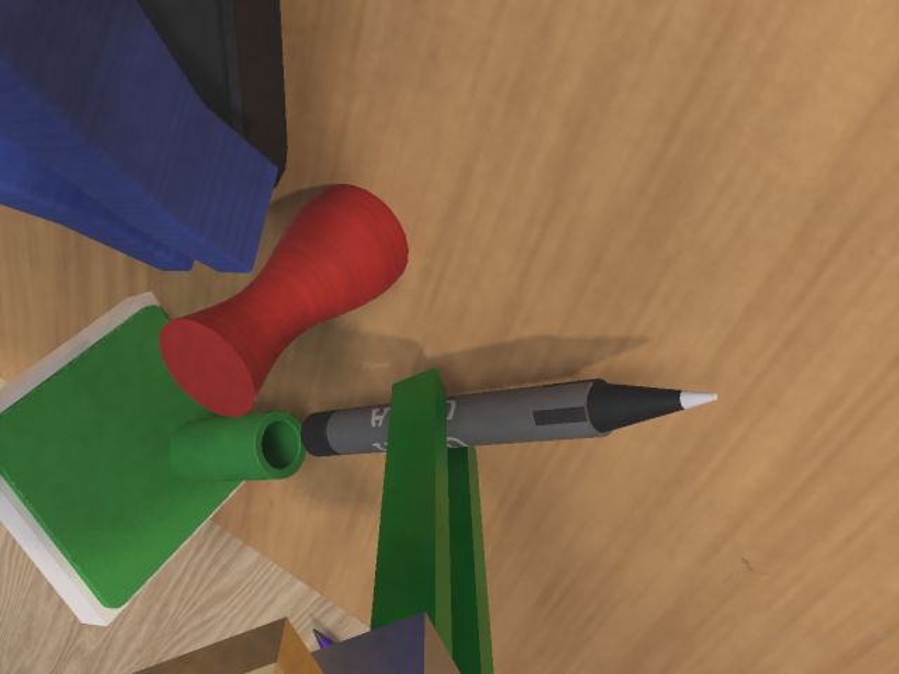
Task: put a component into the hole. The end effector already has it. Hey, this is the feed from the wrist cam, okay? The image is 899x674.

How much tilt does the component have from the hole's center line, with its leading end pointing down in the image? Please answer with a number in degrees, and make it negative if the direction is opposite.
0
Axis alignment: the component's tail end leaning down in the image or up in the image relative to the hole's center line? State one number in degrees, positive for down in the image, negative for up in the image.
0
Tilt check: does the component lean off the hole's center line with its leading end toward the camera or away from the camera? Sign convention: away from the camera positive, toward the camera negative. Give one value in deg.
3
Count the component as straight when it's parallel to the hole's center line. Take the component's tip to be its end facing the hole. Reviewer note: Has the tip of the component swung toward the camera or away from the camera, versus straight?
The tip has swung 3° away from the camera.
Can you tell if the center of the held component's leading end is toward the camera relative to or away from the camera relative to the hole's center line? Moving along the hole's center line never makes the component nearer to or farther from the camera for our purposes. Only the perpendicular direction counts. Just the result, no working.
Away
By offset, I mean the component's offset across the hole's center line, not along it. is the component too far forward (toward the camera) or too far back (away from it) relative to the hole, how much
too far back, 4 mm
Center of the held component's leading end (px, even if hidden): (316, 434)
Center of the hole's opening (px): (281, 444)
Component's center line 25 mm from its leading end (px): (384, 428)
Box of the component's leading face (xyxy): [301, 416, 330, 452]
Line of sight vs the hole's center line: 40°
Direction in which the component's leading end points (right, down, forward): [-0.74, 0.13, 0.66]
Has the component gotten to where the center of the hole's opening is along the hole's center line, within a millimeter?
No
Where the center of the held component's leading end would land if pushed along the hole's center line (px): (293, 436)
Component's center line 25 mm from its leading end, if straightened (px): (388, 428)
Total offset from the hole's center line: 4 mm
